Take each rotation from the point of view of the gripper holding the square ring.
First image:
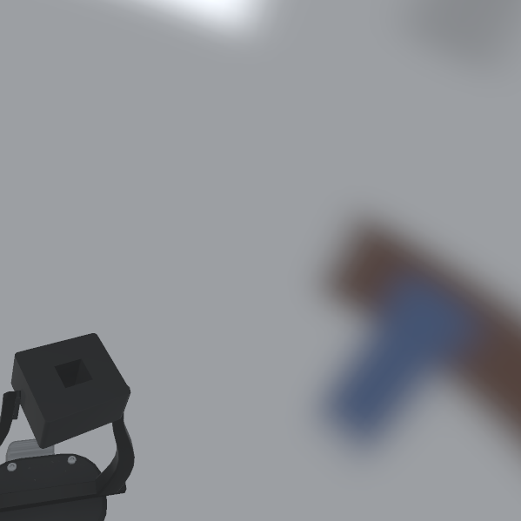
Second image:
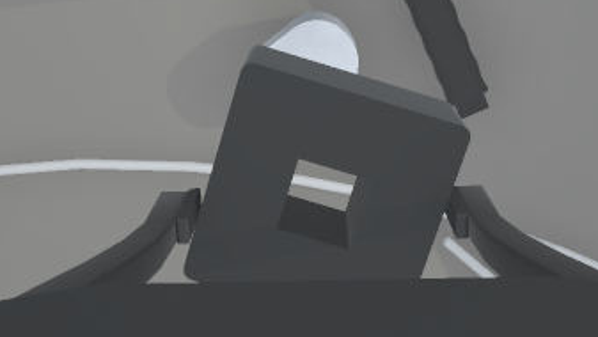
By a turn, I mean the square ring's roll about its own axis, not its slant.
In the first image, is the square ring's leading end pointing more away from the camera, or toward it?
Toward
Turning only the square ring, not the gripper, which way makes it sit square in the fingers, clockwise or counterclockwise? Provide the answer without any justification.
Counterclockwise
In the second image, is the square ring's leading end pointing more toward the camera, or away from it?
Away
